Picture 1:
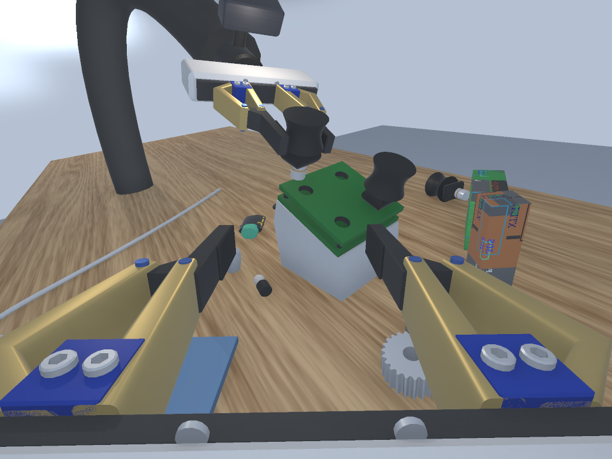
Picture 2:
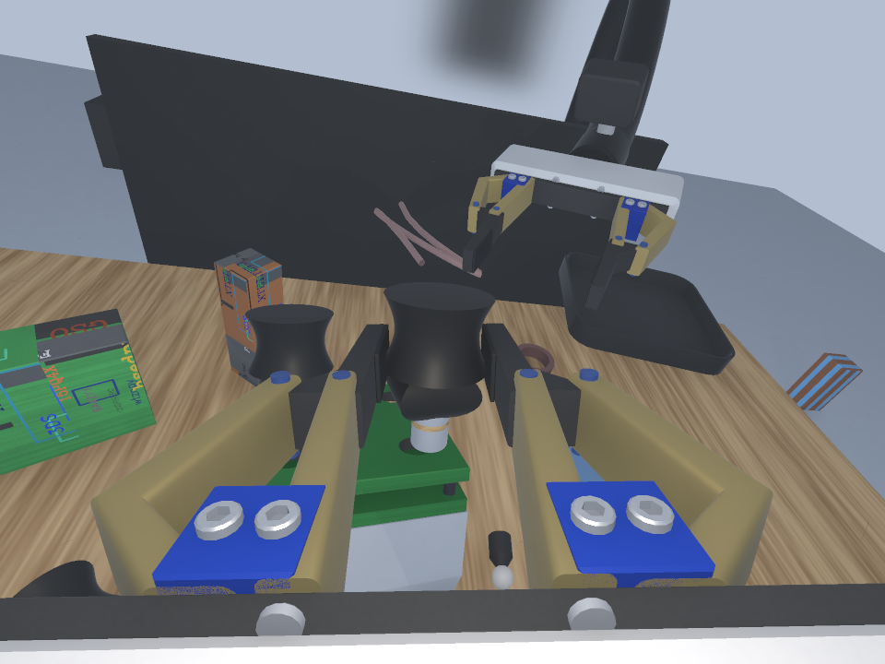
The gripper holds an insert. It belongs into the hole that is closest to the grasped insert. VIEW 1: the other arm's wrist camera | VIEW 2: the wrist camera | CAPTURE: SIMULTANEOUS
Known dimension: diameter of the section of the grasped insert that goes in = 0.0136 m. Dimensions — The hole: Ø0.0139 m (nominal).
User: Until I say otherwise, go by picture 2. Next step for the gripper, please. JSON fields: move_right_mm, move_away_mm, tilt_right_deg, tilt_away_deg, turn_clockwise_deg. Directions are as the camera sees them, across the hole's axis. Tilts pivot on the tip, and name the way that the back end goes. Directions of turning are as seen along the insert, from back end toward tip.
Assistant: {"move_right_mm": -4.8, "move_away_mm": 11.2, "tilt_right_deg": 0, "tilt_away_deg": 3, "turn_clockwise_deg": 0}

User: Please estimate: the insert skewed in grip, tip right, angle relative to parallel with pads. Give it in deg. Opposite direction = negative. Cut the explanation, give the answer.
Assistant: -4

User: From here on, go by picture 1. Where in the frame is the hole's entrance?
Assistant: (305, 190)

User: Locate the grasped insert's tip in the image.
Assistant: (297, 176)

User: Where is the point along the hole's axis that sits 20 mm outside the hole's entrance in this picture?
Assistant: (309, 172)

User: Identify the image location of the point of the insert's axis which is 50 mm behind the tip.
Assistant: (305, 123)

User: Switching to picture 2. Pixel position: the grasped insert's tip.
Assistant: (428, 442)

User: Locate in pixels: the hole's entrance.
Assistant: (416, 445)

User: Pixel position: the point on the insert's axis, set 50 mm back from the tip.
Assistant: (438, 313)

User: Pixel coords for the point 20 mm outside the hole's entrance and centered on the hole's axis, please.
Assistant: (418, 399)

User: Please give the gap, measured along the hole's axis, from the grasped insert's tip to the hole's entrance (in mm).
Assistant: 8.1 mm

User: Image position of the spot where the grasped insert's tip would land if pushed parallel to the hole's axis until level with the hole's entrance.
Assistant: (427, 461)

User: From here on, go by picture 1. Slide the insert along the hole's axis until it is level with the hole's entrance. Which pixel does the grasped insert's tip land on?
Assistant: (296, 183)

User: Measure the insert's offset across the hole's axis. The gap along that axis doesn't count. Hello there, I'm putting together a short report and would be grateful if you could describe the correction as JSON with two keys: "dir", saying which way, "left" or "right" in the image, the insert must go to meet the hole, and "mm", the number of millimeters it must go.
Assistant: {"dir": "right", "mm": 9.9}

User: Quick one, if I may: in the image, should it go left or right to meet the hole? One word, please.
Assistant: right
